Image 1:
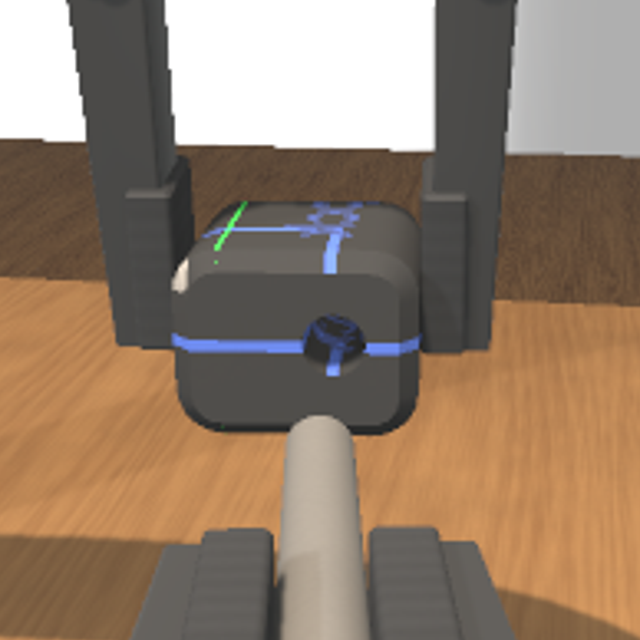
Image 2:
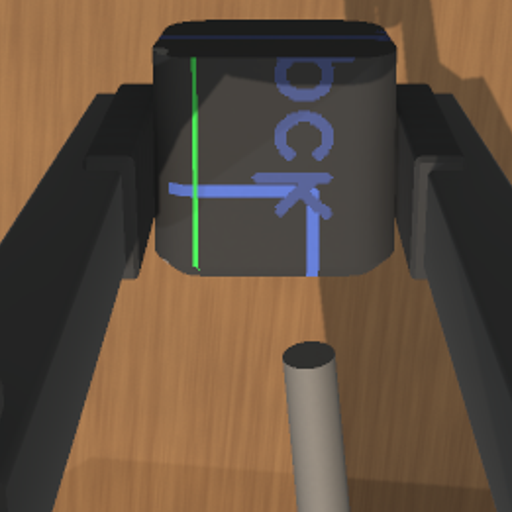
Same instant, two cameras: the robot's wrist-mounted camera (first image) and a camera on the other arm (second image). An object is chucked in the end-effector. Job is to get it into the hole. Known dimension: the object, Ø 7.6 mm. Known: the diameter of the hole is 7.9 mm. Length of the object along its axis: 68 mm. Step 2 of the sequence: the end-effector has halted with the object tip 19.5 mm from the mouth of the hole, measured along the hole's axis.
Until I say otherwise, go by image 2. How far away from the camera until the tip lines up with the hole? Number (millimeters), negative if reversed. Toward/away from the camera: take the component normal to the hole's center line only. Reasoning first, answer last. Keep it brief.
Image 2: tip at (308, 354), hole at (310, 242)
Image 1: tip at (319, 448), hole at (333, 345)
Let g be the gap along the axis, d the offset away from image 2's camera, and s the offset to the right in image 2
s ≈ -0.2 mm
In image 2 it looks 15.3 mm out along the axis: 0.9 g - 0.43 d = 15.3
In image 1 it looks 11.4 mm out along the axis: 0.34 g + 0.9 d - 0.26 s = 11.4
Solving: g = 19.5 mm, d = 5.2 mm
So: -5.2
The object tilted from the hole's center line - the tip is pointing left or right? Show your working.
Tip at (308, 354)
20 mm back along its center line: (321, 490)
If it were straight, that would be at (308, 483)
The difference has a component of 13.5 px right
At about 6.85 px/mm, that's 13.5 / 6.85 = 2.0 mm
Its rear end leans asin(2.0 / 20) = 6° that way, so its tip points left
So: left
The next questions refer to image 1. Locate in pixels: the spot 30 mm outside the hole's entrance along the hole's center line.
(309, 442)
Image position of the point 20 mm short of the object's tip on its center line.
(320, 517)
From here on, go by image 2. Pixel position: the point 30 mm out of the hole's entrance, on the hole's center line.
(309, 448)
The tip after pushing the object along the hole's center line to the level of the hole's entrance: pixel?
(309, 225)
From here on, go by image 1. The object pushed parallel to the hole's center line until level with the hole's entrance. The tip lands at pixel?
(334, 385)
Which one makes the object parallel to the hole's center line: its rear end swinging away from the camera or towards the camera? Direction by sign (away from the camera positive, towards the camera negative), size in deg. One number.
6
